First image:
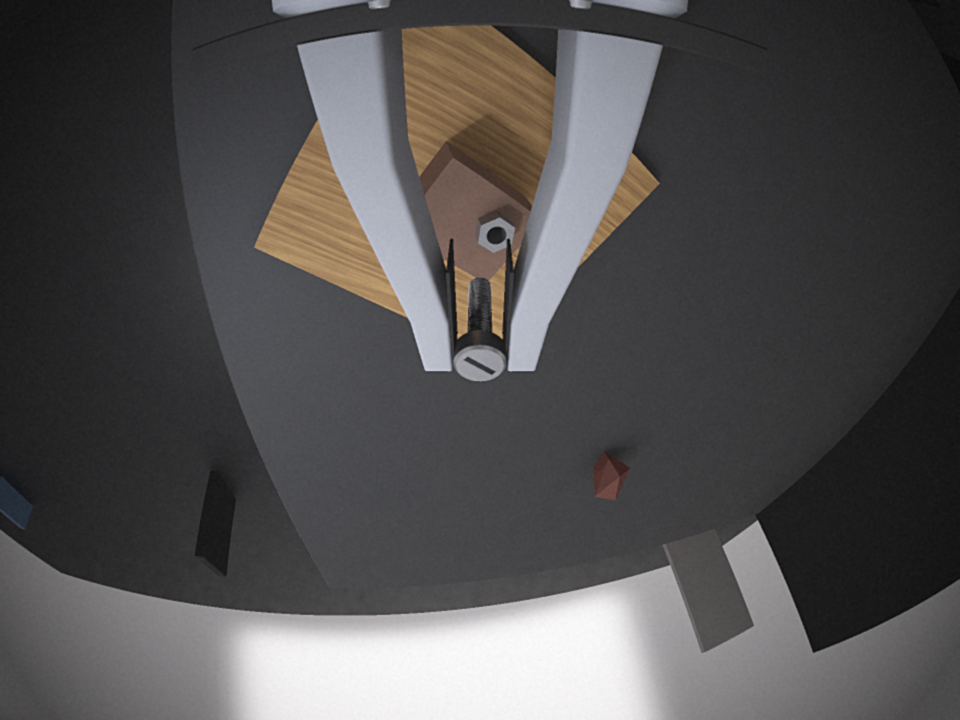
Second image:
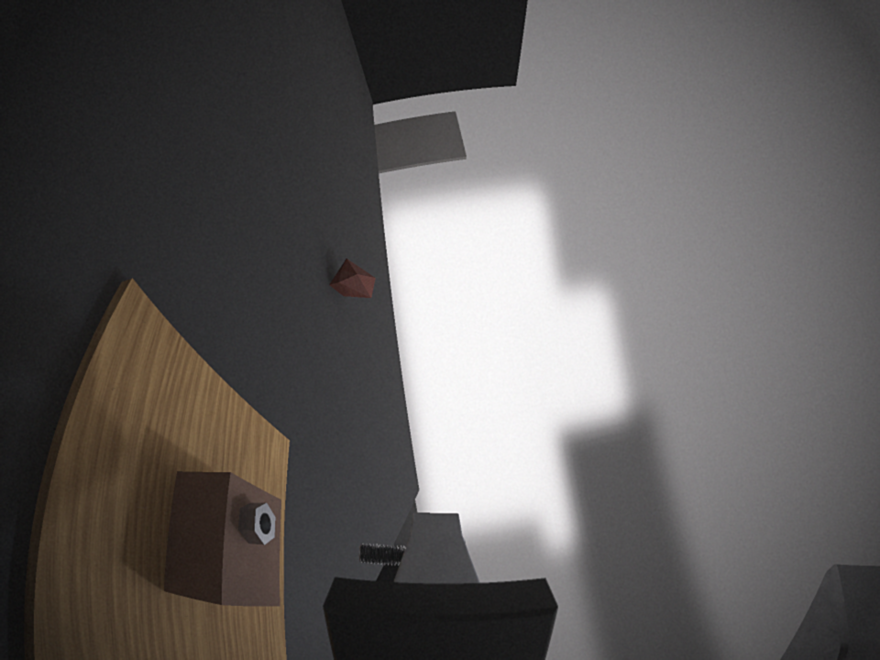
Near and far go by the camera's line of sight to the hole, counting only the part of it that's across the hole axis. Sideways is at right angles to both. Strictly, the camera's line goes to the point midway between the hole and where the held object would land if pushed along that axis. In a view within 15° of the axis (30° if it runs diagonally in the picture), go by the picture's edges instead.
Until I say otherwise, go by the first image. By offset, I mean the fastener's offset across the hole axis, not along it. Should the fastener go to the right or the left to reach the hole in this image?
The right

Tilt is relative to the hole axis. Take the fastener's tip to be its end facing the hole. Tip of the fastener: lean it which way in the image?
Left

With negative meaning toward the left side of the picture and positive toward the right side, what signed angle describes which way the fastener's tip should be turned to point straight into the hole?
-10°

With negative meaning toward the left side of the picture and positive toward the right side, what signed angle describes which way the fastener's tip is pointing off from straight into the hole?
+10°
